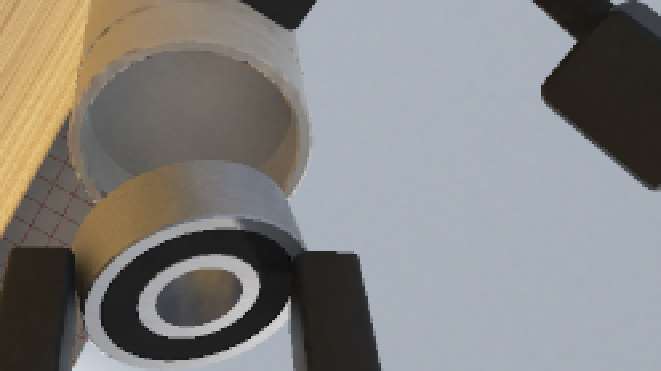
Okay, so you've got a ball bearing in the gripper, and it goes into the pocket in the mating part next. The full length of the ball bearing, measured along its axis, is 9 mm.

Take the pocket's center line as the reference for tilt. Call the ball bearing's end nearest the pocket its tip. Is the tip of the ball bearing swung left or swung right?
It's swung left.
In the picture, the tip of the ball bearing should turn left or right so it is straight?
right
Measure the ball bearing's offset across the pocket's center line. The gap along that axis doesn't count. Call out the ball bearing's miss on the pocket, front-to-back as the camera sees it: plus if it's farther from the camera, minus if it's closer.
+6.4 mm
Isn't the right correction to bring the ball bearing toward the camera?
Yes
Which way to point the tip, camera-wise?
Away from the camera.
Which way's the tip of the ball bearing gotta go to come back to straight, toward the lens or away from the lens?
Away
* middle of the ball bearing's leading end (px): (182, 241)
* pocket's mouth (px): (190, 145)
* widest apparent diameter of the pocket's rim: 214 px
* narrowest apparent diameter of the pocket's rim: 176 px
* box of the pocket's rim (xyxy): [83, 53, 297, 229]
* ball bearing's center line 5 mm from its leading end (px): (191, 272)
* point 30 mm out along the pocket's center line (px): (190, 303)
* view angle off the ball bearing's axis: 51.2 degrees
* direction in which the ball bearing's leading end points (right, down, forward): [-0.21, -0.57, 0.79]
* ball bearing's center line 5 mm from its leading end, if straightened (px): (182, 268)
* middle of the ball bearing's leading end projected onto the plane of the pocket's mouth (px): (182, 183)
